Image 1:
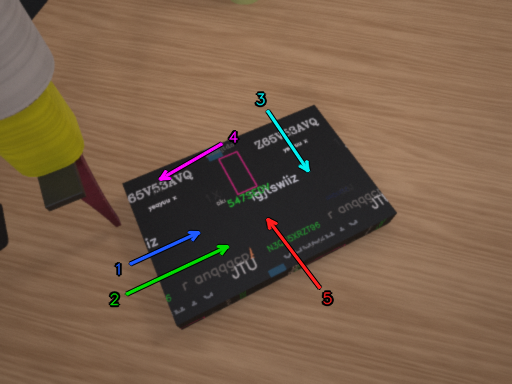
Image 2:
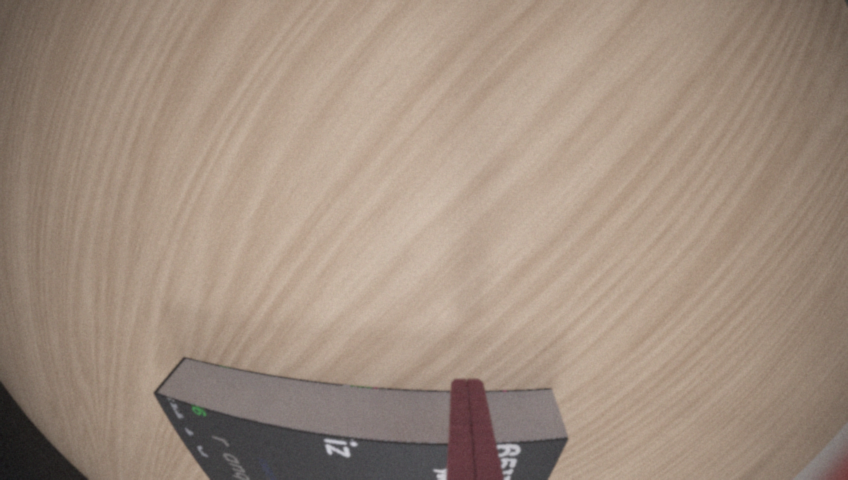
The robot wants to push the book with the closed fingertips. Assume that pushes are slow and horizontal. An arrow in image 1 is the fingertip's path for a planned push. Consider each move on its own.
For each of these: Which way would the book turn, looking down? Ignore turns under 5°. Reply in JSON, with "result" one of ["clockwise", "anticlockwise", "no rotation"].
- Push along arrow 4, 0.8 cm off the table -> {"result": "no rotation"}
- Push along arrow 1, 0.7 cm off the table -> {"result": "no rotation"}
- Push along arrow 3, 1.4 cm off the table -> {"result": "clockwise"}
